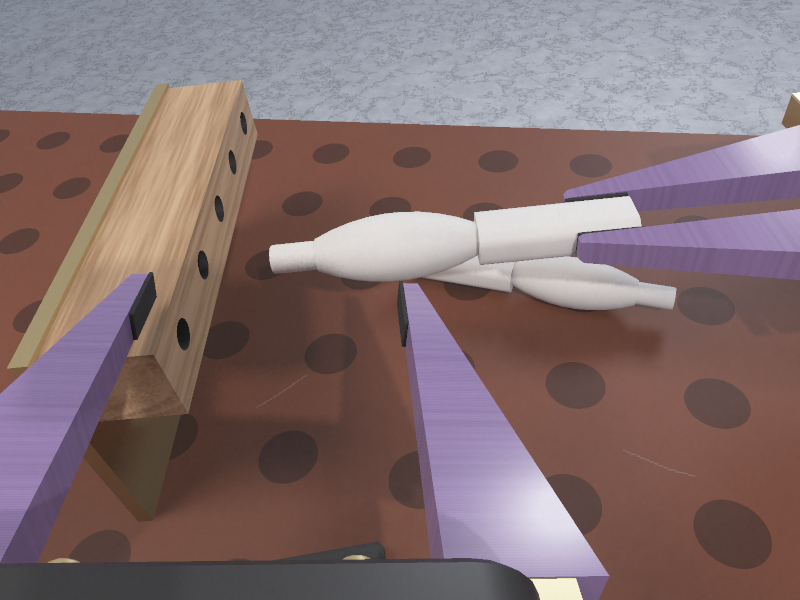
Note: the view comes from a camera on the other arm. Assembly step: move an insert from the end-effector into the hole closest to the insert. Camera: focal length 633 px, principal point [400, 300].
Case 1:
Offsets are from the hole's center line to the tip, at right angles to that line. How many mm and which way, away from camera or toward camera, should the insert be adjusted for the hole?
1.5 mm away from the camera.

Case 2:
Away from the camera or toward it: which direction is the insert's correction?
Away from the camera.
